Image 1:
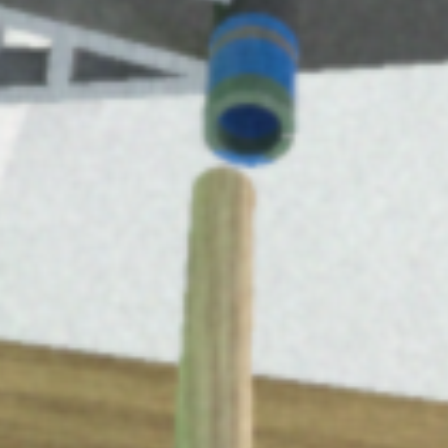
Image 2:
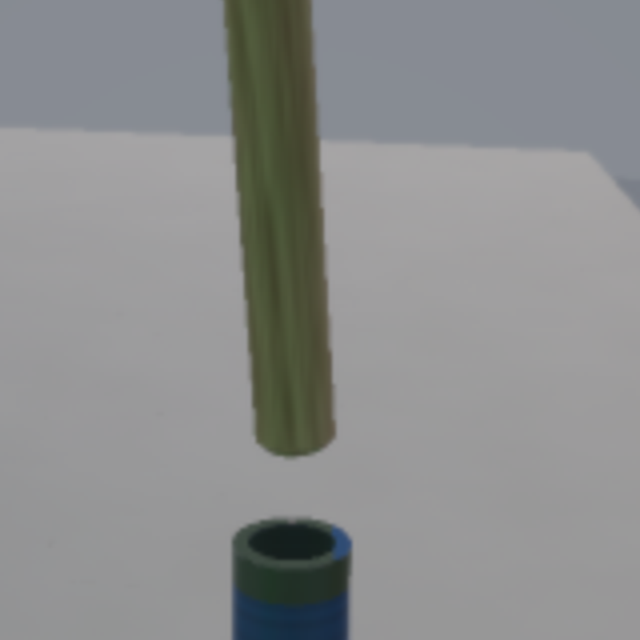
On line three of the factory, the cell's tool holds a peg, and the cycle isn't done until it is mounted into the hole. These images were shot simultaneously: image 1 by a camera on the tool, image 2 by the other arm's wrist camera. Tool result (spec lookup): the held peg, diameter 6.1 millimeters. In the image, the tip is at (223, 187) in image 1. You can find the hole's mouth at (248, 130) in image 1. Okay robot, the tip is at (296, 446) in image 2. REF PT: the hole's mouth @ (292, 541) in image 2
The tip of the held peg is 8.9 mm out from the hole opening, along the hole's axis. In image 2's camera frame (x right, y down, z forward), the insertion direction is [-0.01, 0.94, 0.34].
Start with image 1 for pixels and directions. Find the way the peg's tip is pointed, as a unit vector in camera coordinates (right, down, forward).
[0.03, -0.52, 0.85]
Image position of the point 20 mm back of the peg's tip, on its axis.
(217, 325)
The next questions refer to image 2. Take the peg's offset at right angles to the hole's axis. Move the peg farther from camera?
Yes
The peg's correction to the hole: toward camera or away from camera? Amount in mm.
Away from camera, 2.1 mm.
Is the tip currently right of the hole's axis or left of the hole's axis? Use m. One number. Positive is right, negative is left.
0.0002
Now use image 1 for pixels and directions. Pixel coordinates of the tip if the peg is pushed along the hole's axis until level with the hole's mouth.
(227, 128)
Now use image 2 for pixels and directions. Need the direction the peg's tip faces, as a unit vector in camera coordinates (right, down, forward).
[0.06, 0.94, 0.33]
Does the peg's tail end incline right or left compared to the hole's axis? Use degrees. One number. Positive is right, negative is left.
-4
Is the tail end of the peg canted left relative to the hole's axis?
yes
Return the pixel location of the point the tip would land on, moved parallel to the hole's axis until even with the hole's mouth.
(294, 552)
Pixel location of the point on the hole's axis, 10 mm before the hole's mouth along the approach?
(294, 423)
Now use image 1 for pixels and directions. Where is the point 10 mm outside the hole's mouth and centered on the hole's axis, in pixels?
(244, 196)
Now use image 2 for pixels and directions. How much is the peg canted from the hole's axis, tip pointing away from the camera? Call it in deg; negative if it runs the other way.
-1
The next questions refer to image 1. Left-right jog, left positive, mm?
-2.1 mm
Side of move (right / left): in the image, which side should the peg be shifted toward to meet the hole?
Right
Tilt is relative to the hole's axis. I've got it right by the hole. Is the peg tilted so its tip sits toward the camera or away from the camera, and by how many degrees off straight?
Tip away from the camera, 4°
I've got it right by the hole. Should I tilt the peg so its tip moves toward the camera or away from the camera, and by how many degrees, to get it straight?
Tip toward the camera, 4°
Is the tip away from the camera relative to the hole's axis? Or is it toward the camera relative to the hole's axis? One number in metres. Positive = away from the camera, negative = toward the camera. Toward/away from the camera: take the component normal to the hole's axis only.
0.0000
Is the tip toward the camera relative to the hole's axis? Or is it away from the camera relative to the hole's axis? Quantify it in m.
0.0000 m
